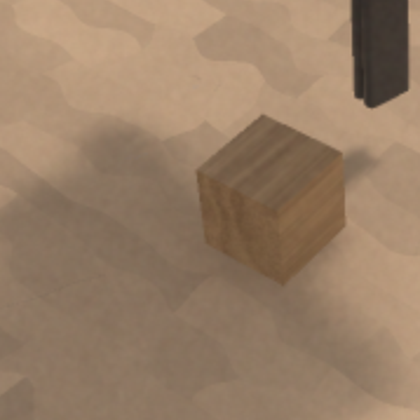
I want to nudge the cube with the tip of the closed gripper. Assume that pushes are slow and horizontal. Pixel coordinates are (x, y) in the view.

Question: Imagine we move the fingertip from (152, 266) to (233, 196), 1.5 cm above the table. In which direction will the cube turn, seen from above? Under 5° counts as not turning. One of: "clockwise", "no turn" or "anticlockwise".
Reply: clockwise
